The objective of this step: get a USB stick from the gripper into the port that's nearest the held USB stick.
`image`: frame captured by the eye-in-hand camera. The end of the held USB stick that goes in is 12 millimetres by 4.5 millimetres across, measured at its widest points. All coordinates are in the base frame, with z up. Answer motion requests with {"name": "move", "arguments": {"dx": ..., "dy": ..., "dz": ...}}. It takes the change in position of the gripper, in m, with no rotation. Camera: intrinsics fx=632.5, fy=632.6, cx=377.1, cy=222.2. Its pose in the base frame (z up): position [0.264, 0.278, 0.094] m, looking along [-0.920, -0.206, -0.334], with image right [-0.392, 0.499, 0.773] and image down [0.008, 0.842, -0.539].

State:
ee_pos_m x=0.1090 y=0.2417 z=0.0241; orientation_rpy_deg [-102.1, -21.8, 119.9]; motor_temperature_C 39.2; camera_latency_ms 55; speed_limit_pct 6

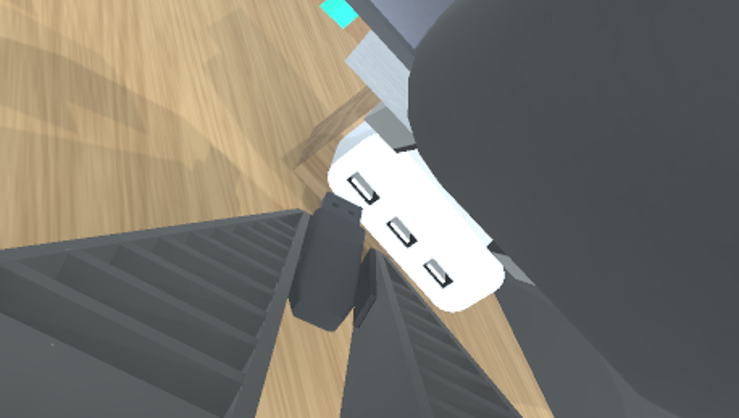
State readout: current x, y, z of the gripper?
x=0.1090 y=0.2417 z=0.0241

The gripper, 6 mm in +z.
{"name": "move", "arguments": {"dx": 0.0000, "dy": 0.0000, "dz": 0.0060}}
